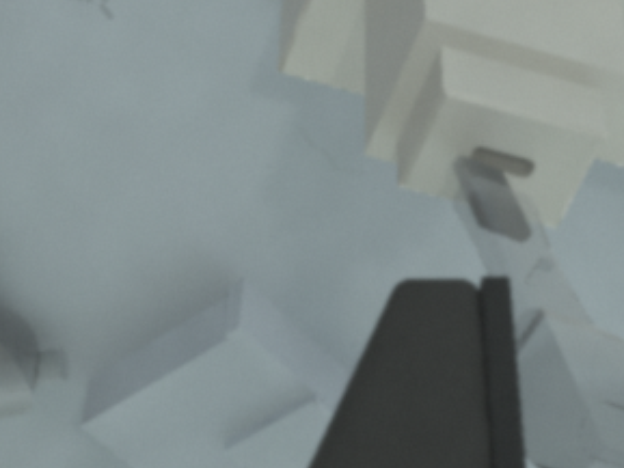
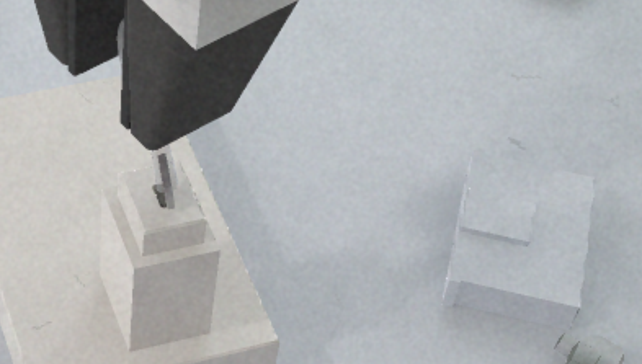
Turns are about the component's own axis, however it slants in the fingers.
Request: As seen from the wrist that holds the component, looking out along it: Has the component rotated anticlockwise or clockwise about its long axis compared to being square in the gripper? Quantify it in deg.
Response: Clockwise, 30.6°
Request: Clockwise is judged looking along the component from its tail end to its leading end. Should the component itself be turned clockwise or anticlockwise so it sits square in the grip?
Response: Anticlockwise
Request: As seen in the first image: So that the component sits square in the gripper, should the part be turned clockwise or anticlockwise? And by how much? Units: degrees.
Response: Anticlockwise, 30.6°
